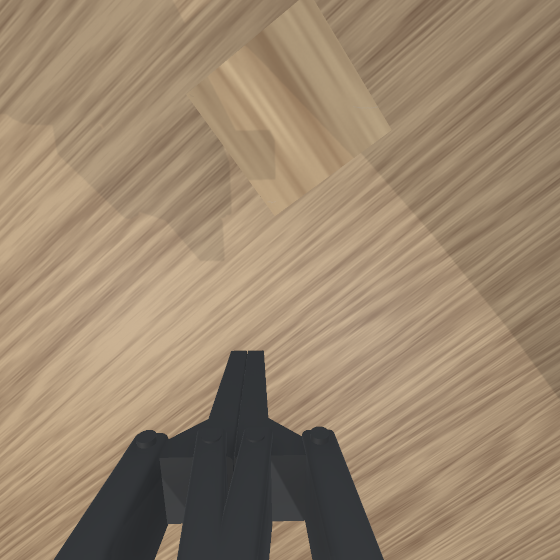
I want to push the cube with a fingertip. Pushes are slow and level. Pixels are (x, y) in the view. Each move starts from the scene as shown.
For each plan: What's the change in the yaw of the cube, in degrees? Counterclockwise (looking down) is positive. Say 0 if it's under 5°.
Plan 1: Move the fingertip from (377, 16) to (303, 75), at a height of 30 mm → 12
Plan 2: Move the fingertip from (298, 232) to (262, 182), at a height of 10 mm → -31
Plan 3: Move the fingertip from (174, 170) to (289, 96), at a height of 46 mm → -35
